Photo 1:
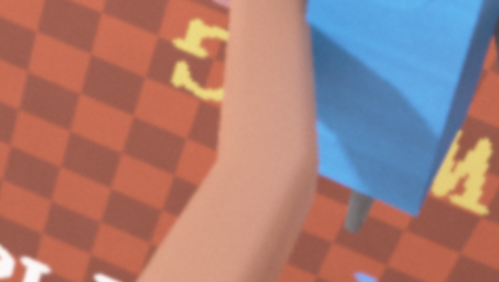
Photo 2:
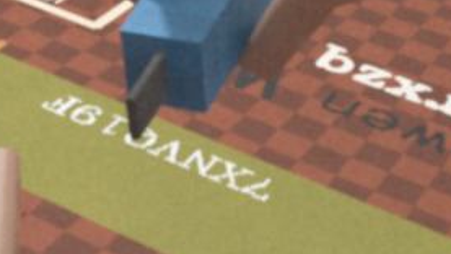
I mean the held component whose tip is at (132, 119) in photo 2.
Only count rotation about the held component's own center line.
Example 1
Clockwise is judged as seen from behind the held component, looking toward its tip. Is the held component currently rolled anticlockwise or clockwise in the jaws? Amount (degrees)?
clockwise, 28.2°
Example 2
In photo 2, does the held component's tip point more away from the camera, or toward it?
toward
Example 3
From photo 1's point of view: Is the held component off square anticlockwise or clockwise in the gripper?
clockwise
